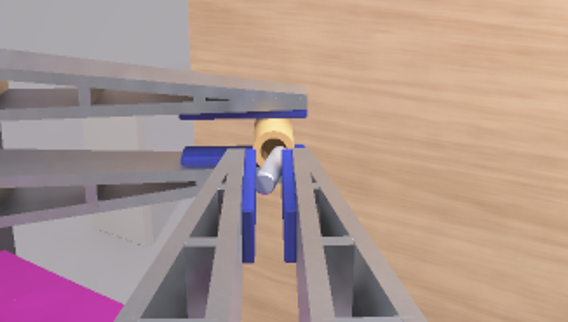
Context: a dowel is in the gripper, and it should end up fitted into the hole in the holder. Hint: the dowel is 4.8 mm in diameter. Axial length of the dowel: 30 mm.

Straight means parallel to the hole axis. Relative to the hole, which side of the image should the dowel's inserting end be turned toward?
Left

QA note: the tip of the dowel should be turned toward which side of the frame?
Left

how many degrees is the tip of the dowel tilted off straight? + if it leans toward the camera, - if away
-5°

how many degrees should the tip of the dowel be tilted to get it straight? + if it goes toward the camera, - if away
+5°

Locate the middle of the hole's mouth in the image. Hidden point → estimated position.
(273, 151)

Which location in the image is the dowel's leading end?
(280, 155)

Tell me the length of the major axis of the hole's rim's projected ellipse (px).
27 px

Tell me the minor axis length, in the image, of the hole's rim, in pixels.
25 px

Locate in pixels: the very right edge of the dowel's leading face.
(289, 155)

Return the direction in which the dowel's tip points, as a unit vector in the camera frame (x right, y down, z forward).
[0.15, -0.16, 0.98]

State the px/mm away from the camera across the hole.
3.8

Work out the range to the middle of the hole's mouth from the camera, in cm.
21.4 cm

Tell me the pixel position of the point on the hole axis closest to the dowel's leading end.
(273, 154)

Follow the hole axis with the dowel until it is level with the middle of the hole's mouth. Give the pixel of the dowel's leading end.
(280, 152)

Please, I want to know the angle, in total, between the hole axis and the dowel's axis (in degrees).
9°
